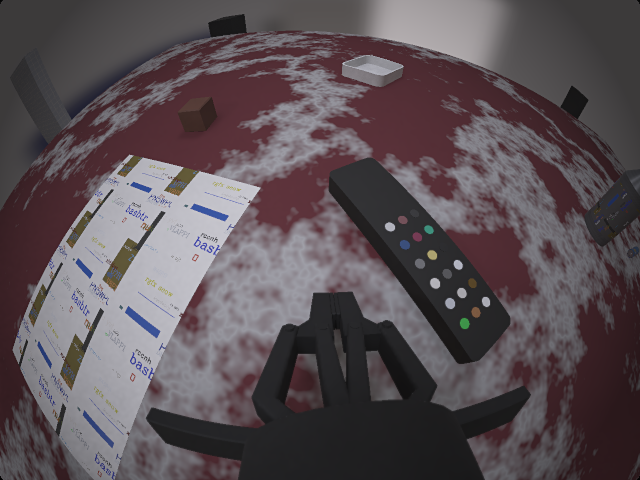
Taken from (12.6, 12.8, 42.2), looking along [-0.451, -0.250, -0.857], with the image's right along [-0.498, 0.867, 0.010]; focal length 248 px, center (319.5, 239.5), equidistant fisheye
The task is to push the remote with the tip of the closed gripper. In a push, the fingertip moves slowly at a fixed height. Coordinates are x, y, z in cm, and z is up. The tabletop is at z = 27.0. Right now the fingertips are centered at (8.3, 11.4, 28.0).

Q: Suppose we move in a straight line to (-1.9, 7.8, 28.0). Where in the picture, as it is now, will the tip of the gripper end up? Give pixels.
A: (352, 173)

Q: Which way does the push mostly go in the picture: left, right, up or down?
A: up

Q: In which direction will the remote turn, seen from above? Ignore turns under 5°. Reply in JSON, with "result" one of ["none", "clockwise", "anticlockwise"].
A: {"result": "clockwise"}
